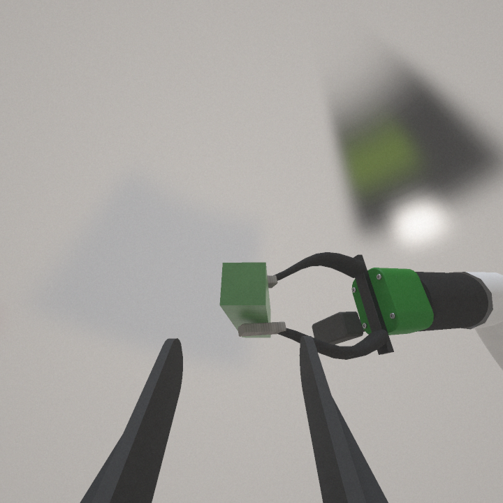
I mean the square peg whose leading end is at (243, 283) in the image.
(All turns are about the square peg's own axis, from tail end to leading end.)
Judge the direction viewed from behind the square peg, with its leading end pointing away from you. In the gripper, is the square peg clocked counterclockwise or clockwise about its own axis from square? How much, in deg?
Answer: 9.1 degrees counterclockwise
